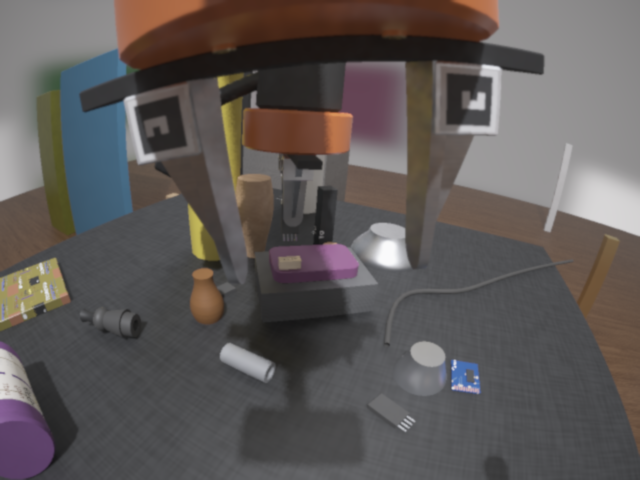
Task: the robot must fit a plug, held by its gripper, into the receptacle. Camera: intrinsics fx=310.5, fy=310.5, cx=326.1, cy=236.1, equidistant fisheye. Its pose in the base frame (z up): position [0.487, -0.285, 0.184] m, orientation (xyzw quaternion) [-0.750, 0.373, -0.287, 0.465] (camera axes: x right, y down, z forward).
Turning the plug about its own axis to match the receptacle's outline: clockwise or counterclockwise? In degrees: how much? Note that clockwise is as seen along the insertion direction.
Hard to tell from this view: probably between 9° clockwise and 26° counterclockwise. I'd look again from closer, or from another side.
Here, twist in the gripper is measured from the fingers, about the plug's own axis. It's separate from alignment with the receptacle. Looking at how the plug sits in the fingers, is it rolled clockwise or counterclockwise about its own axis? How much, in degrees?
Unclear from this view: probably between 7° clockwise and 28° counterclockwise. A closer look or another angle would help.
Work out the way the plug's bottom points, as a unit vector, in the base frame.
[-0.03, -0.03, -1.00]
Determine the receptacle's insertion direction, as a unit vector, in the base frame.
[0.00, 0.00, -1.00]
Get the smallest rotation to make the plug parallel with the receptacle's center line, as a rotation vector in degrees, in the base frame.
[2, -2, 0]
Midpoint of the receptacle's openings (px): (289, 258)
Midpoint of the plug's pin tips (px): (289, 240)
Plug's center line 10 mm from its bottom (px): (289, 229)
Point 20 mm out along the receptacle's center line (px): (290, 238)
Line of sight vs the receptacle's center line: 62°
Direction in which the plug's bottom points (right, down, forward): [-0.07, 0.93, 0.37]
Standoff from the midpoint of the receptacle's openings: 17.3 mm
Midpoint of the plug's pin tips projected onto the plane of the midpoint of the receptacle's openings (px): (288, 258)
